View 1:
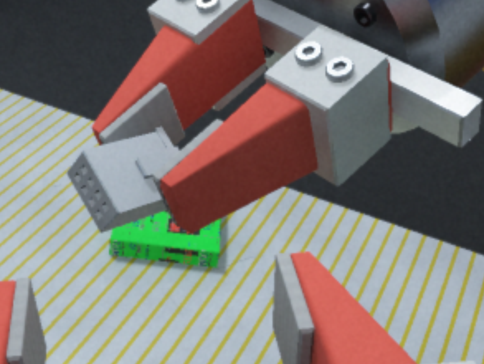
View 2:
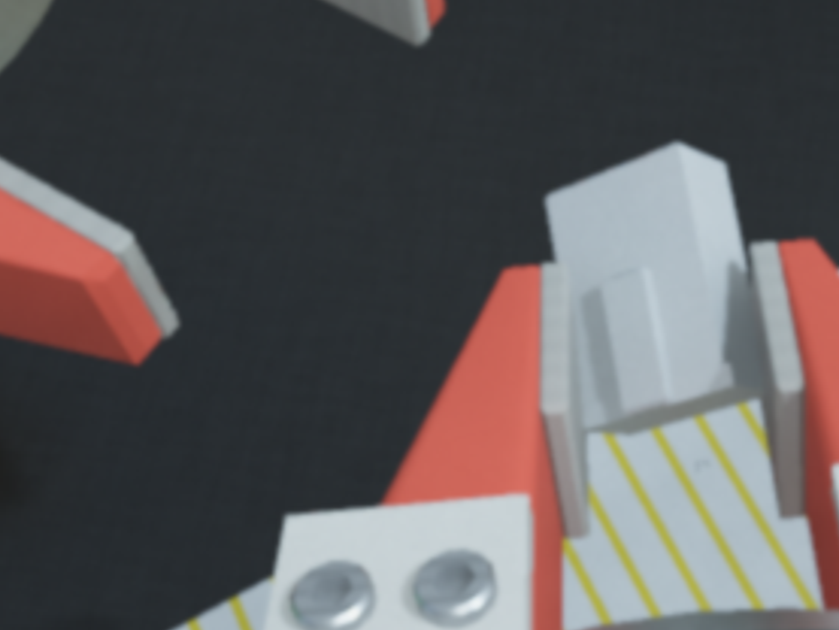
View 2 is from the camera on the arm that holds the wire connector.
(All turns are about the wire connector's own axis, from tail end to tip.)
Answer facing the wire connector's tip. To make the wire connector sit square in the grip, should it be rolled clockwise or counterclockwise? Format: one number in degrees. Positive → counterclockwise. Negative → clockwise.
30.5

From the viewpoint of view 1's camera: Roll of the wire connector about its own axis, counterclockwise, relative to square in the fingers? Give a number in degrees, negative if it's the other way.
-30.5

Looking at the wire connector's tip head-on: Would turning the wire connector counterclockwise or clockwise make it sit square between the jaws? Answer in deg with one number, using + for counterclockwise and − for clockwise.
30.5
